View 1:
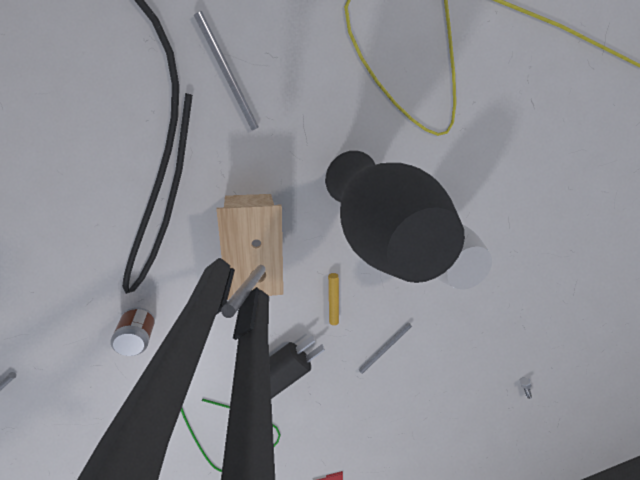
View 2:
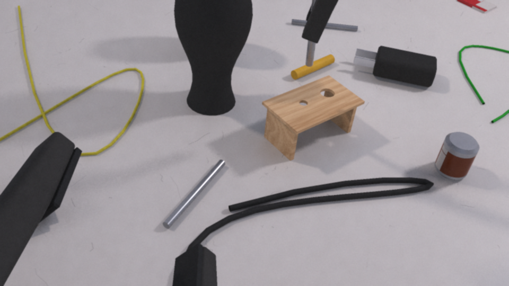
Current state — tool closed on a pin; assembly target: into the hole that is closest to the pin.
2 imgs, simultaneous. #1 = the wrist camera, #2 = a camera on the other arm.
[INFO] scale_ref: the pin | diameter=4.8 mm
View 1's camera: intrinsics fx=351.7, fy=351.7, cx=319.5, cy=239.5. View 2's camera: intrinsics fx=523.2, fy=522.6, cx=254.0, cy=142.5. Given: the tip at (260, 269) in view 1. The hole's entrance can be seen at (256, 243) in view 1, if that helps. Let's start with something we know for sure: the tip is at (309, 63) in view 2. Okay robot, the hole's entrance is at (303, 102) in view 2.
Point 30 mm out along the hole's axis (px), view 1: (259, 269)
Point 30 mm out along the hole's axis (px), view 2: (310, 64)
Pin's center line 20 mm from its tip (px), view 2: (311, 43)
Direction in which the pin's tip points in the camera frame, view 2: [0.02, 0.46, 0.89]
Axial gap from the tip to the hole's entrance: 30 mm
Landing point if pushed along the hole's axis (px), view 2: (302, 102)
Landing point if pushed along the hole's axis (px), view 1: (257, 243)
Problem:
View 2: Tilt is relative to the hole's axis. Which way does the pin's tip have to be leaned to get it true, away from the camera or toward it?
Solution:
Toward
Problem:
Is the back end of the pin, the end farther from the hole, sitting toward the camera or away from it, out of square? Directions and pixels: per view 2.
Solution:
Toward the camera
